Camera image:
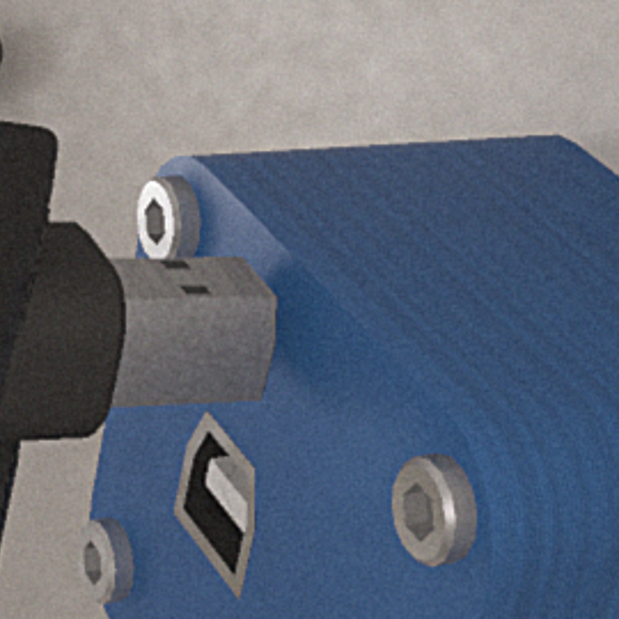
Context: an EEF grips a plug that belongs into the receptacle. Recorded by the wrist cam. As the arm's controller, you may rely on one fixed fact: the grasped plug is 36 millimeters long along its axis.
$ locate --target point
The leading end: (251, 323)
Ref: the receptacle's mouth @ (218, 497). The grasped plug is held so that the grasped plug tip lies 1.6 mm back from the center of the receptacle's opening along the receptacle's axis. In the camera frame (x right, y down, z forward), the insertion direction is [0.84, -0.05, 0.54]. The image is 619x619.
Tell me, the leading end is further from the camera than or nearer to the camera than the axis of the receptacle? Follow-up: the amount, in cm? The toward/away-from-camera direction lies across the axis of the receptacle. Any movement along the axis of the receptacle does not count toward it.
Nearer, 1.1 cm

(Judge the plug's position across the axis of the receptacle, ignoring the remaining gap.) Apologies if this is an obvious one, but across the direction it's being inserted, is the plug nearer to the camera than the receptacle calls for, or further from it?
nearer

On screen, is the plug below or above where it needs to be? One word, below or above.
above

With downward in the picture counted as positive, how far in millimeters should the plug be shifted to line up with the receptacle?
+12 mm

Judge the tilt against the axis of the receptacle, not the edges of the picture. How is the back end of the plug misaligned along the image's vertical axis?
Tilted up

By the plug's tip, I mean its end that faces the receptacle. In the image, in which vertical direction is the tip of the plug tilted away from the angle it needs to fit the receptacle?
Down

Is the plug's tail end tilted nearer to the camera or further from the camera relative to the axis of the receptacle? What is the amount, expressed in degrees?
Further, 2 degrees

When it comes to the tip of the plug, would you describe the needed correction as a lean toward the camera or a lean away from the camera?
Away
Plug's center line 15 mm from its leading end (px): (43, 329)
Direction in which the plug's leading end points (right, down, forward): [0.87, 0.02, 0.49]
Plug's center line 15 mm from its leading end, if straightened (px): (48, 345)
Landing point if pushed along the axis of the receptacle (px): (271, 321)
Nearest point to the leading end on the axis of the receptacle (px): (198, 500)
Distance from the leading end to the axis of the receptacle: 1.6 cm
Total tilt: 5 degrees
